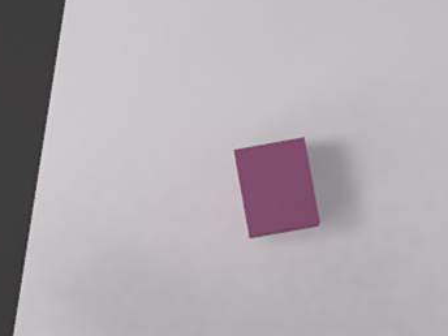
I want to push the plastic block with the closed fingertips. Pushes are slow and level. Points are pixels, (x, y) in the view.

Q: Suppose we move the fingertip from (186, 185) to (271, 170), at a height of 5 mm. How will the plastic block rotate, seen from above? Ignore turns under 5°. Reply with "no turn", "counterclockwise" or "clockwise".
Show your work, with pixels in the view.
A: In the view, it goes mostly right.
The center of mass is at (276, 188).
The push's line passes above the center of mass.
Pushing right, above the center of mass, turns it clockwise.
Answer: clockwise
